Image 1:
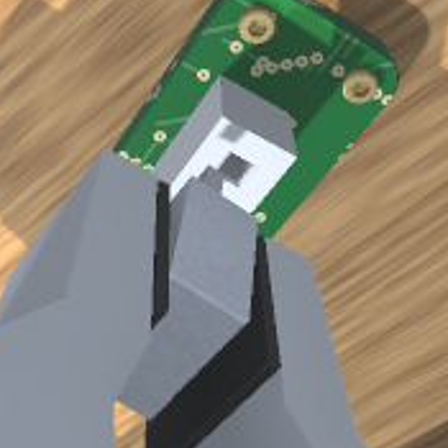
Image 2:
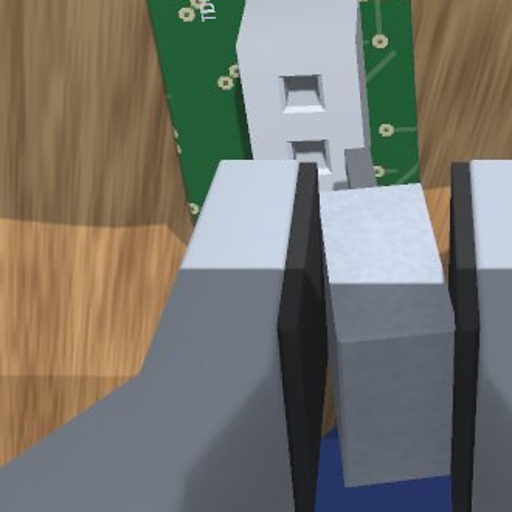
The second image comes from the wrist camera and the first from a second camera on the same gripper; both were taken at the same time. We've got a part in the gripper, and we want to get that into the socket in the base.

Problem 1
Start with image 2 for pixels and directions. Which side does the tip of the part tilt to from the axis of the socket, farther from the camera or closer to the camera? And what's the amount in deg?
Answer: 1° farther
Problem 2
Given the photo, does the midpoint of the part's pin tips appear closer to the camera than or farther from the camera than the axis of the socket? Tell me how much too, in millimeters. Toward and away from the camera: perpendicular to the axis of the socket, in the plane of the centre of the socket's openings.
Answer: 1.3 mm farther
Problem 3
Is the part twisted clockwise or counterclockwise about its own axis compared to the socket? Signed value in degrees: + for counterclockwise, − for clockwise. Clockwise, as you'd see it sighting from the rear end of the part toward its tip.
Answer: -3
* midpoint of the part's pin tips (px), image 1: x=192, y=198
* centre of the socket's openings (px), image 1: x=218, y=190
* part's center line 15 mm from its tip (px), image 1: x=177, y=268
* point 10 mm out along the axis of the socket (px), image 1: x=220, y=235
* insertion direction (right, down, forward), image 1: [0.01, -0.58, 0.82]
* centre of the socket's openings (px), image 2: x=305, y=126
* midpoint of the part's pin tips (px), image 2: x=358, y=191
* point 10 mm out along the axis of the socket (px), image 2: x=298, y=184
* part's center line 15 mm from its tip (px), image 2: x=377, y=293
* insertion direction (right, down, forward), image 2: [-0.01, -0.58, 0.81]
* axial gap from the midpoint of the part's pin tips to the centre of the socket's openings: 8.6 mm
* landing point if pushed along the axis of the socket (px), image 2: x=360, y=141
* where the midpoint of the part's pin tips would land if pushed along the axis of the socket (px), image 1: x=192, y=160
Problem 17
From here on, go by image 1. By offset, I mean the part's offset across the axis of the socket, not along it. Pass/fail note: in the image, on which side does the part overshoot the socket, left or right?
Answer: Left
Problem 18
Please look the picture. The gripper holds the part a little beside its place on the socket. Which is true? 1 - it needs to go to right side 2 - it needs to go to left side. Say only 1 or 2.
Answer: 1
